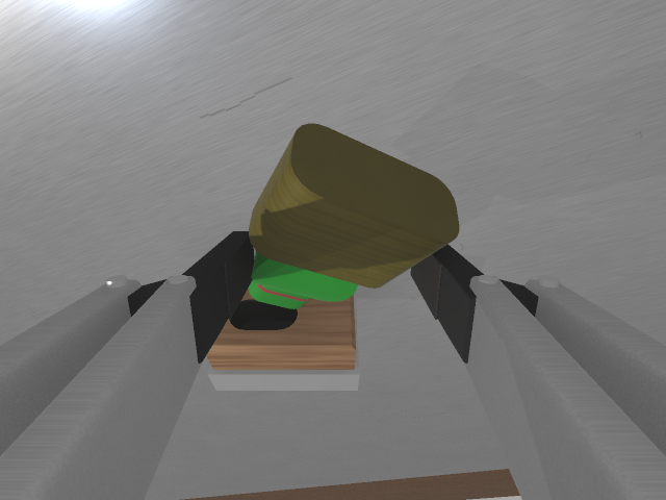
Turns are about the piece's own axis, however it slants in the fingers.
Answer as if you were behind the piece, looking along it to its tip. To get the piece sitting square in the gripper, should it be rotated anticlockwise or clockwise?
Anticlockwise
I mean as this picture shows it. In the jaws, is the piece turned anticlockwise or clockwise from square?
Clockwise
